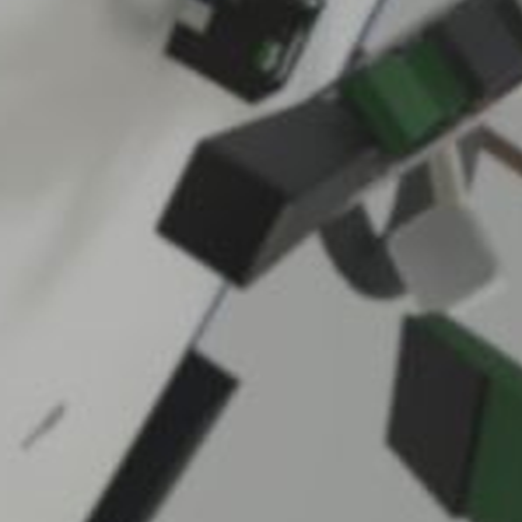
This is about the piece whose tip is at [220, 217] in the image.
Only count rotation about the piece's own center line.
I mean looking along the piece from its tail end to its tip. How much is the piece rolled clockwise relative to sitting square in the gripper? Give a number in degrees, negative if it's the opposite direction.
25.4

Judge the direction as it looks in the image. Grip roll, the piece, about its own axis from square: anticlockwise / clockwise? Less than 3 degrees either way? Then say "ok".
anticlockwise

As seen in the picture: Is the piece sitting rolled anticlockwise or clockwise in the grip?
anticlockwise

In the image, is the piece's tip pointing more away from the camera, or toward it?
toward
